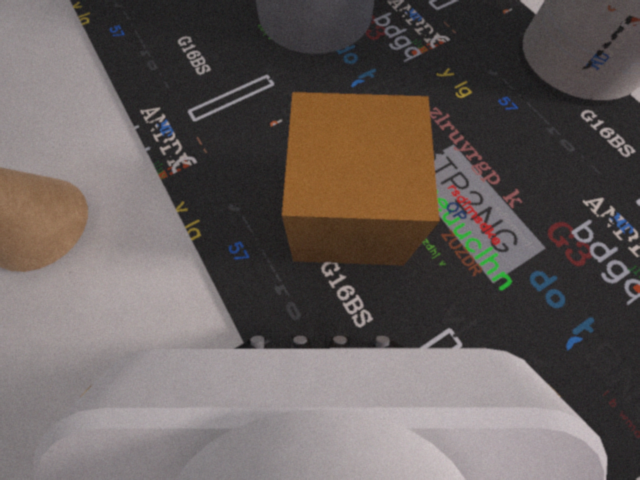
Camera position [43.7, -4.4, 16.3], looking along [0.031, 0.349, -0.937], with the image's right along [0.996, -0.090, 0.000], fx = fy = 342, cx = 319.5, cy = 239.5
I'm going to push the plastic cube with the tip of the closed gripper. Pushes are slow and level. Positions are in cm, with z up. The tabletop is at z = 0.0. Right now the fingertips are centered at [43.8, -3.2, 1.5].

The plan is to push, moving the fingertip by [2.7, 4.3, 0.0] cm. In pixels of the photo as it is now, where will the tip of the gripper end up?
[368, 234]

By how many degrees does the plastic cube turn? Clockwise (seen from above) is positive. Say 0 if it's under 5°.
-9

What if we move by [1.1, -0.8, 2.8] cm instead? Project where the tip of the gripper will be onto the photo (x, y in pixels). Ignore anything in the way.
[356, 349]

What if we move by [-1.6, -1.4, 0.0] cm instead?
[283, 377]

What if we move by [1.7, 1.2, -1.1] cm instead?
[353, 308]
